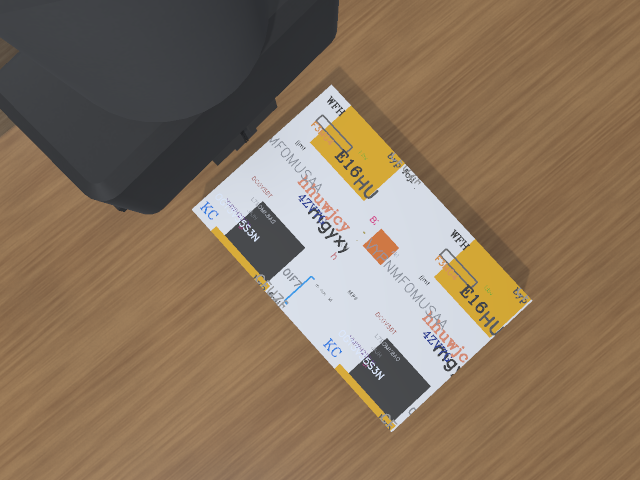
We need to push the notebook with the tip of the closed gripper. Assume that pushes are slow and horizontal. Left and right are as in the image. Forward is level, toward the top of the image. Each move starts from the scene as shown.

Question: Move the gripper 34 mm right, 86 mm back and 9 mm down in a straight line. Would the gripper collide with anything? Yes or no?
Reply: Yes

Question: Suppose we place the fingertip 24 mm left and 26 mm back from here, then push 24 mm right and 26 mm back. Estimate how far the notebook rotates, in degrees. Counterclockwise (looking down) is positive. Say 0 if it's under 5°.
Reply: 11

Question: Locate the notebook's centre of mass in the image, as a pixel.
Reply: (359, 255)

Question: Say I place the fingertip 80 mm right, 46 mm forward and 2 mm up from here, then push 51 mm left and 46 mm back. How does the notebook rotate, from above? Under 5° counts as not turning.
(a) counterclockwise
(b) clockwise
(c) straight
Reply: a

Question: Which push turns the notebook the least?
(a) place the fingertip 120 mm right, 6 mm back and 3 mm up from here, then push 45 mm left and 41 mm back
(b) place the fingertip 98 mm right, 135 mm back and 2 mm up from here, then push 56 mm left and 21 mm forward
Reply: (a)

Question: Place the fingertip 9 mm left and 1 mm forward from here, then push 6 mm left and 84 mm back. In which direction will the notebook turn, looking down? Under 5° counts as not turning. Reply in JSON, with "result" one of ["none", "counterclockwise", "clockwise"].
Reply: {"result": "counterclockwise"}

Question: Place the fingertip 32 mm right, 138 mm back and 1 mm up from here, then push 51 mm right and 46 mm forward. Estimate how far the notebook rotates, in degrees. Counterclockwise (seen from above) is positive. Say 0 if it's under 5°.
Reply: 25

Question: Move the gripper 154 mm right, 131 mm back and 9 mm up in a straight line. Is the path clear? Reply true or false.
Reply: false

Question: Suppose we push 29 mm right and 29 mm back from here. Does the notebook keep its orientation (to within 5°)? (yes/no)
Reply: yes

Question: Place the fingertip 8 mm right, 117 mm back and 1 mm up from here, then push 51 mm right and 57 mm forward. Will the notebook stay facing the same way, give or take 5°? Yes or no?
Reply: Yes

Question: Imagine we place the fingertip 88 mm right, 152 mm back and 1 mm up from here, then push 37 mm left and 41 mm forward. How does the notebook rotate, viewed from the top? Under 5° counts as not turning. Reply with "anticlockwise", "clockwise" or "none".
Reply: clockwise

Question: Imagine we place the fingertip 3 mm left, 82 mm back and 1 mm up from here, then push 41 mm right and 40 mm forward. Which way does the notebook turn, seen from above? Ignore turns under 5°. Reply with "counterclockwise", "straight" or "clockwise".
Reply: clockwise

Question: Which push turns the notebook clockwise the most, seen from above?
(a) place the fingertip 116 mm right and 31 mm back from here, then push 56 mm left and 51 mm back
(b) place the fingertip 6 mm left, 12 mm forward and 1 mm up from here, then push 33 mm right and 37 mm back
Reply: (a)

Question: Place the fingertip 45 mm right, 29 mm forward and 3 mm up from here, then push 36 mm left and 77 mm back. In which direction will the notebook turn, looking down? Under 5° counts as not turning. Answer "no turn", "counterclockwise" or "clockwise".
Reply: counterclockwise

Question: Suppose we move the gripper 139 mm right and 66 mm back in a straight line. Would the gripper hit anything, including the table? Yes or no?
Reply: Yes
